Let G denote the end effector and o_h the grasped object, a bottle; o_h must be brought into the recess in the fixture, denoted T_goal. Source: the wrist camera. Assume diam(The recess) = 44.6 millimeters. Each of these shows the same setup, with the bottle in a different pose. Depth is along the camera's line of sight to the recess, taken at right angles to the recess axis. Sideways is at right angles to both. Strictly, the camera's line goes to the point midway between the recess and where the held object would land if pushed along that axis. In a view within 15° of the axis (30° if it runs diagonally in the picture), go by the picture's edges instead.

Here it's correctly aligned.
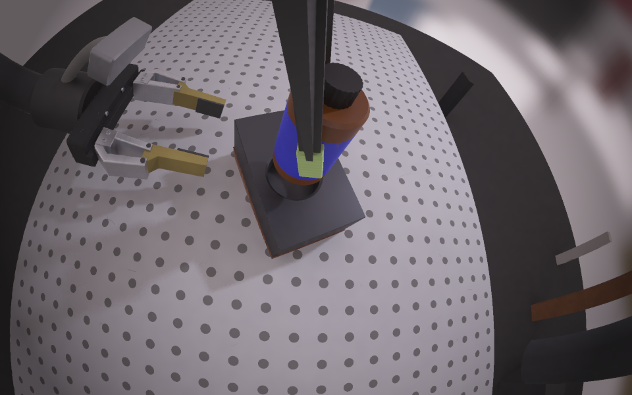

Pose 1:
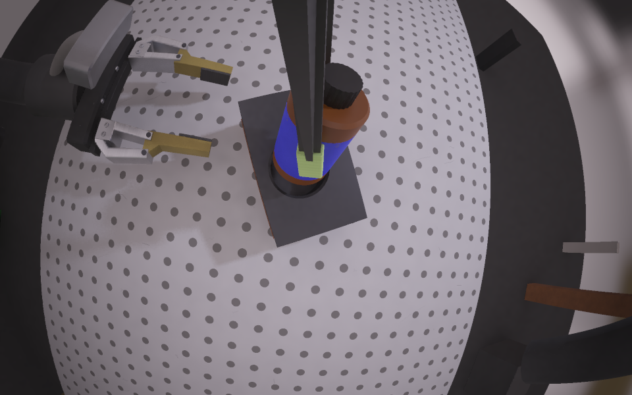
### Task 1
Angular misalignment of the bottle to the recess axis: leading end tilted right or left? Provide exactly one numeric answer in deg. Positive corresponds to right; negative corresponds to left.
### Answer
-5
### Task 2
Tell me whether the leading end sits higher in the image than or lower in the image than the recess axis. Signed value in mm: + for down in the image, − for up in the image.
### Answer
-4.2
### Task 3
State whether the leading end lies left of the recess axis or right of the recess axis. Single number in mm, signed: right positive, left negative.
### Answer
-0.5
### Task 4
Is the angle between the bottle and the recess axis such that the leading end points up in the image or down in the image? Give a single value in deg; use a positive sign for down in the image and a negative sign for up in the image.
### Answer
20
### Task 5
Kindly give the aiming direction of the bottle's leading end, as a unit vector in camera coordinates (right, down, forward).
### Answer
[-0.29, 0.34, 0.90]

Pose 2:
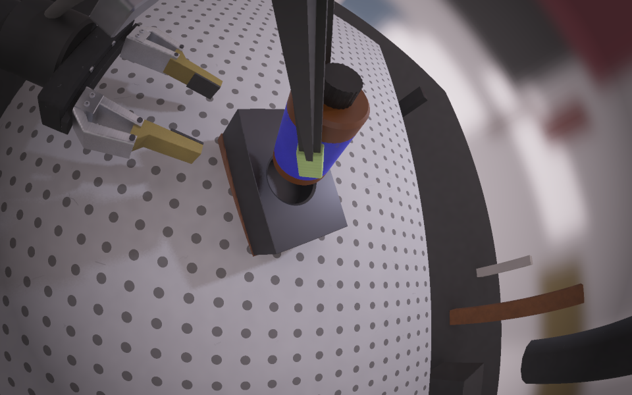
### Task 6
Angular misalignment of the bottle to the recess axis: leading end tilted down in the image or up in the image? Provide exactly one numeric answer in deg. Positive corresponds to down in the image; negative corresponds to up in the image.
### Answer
16
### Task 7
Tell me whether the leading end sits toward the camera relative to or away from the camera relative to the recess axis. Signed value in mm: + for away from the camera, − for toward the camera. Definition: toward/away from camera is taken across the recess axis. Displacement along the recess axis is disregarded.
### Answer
-3.2
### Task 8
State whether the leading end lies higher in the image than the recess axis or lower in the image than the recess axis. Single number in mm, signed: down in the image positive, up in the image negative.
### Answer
-7.9
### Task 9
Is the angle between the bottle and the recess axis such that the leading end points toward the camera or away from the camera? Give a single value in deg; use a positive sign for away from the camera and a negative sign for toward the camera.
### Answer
12
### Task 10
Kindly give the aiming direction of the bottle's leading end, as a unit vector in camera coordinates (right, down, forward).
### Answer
[-0.29, 0.34, 0.90]

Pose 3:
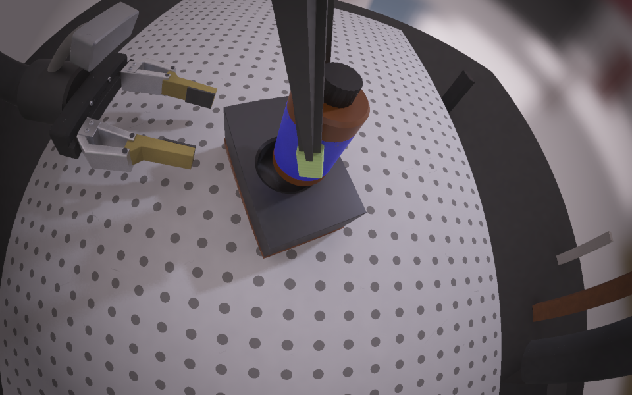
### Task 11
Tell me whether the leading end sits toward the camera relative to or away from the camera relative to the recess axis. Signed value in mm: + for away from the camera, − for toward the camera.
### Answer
3.8
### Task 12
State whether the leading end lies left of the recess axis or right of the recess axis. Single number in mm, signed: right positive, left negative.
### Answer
8.1
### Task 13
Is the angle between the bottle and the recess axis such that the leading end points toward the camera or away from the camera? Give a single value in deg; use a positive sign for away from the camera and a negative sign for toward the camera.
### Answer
-1
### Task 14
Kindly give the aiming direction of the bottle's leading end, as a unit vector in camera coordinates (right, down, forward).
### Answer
[-0.29, 0.36, 0.89]

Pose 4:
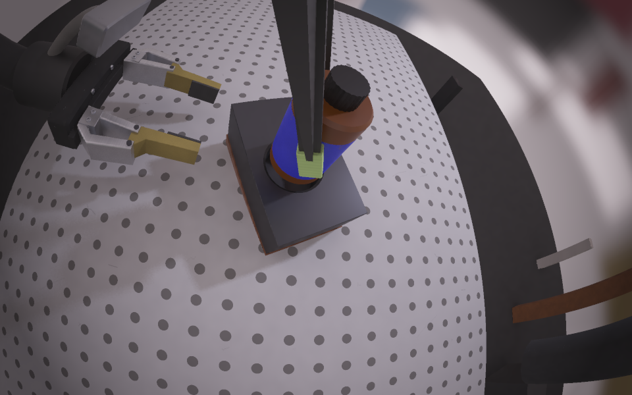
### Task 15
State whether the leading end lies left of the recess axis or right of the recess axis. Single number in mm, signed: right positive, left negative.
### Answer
-0.1
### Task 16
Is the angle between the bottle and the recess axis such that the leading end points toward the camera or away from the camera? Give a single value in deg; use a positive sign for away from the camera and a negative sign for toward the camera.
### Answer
0
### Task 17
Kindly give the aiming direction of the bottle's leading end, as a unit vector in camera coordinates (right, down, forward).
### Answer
[-0.37, 0.32, 0.87]

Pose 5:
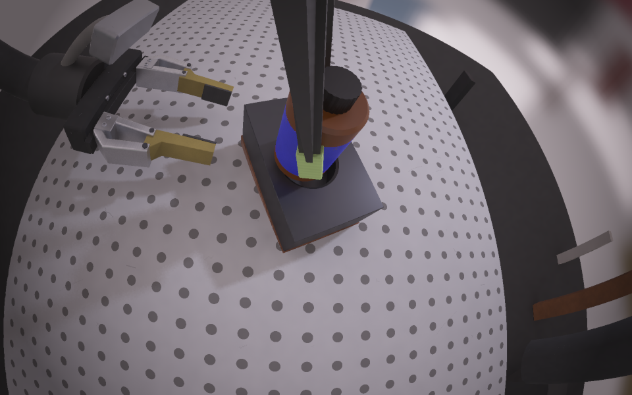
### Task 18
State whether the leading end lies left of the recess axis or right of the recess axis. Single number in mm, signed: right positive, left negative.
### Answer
-6.4
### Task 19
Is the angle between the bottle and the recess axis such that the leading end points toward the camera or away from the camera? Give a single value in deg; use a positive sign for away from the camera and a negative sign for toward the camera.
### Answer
5
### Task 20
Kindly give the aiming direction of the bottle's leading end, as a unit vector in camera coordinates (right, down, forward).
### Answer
[-0.26, 0.26, 0.93]

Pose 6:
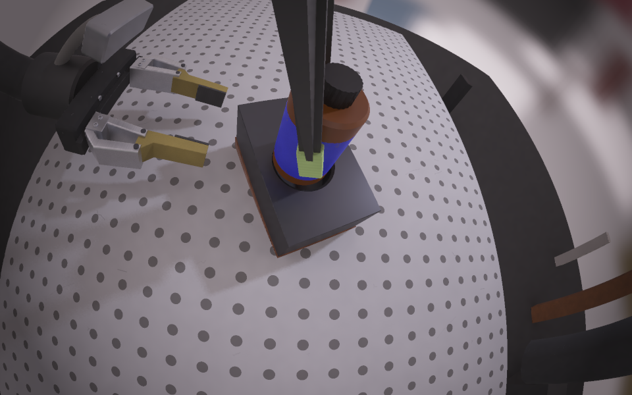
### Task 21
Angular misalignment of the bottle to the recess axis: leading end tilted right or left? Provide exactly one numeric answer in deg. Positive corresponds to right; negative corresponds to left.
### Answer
0
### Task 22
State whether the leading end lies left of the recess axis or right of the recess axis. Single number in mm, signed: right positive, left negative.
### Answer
-2.8
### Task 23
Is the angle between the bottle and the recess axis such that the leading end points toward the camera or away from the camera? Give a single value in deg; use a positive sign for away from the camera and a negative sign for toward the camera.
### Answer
1
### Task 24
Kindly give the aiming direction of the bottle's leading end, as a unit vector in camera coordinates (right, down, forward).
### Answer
[-0.29, 0.34, 0.90]

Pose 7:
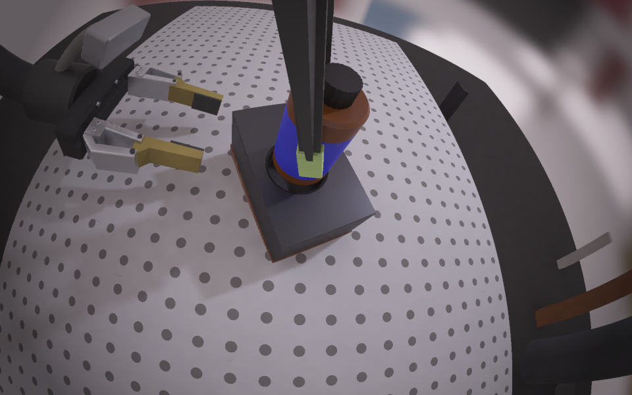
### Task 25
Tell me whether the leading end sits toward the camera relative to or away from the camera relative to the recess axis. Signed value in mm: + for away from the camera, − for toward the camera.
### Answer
2.5
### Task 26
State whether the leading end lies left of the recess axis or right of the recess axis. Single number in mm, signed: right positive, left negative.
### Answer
0.6
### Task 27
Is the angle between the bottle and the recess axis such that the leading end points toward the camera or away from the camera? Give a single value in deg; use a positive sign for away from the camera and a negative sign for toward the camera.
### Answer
4
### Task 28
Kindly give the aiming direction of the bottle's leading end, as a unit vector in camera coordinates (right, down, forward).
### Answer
[-0.29, 0.34, 0.90]
